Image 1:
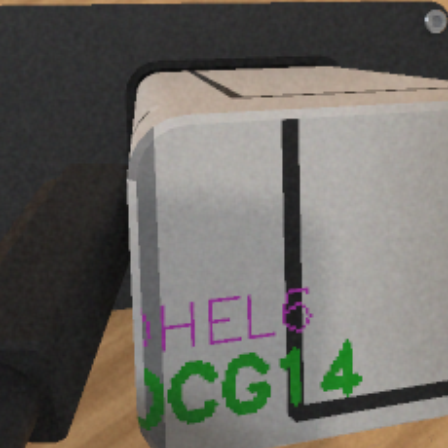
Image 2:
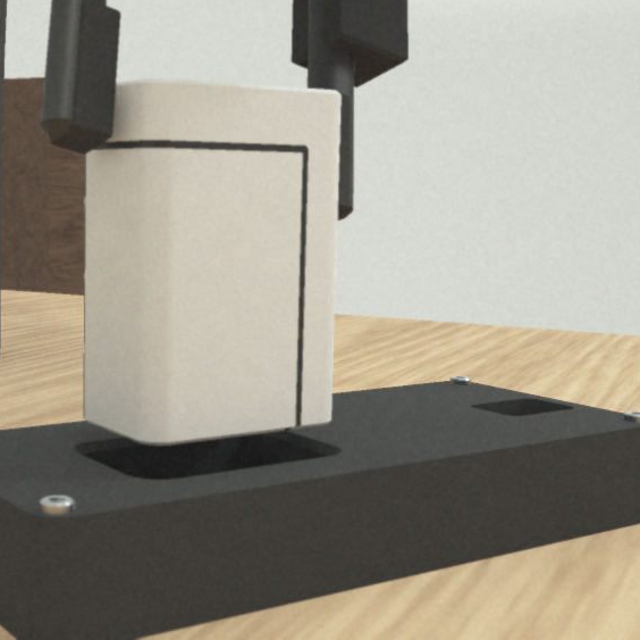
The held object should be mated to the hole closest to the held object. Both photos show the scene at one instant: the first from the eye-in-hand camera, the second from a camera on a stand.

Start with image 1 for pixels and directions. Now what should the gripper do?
It's lined up and straight, so guide it straight in.
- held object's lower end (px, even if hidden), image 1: (248, 139)
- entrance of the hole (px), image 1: (243, 135)
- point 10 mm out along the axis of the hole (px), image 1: (251, 142)
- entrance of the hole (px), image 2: (207, 448)
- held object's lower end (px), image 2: (207, 421)
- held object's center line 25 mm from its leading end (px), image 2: (209, 312)
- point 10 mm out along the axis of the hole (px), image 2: (207, 405)
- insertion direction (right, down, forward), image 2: [-0.01, 0.99, 0.10]
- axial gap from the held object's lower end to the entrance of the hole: 6.4 mm
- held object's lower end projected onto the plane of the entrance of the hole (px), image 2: (206, 448)
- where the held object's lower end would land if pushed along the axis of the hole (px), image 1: (243, 135)
